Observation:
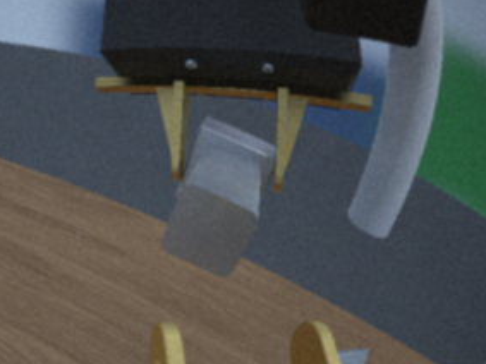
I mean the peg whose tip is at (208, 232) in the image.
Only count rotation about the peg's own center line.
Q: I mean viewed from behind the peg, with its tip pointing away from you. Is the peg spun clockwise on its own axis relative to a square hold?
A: No
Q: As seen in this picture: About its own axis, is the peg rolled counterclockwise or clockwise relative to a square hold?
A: Clockwise
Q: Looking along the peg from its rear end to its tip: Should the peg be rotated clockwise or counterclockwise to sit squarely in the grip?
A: Clockwise
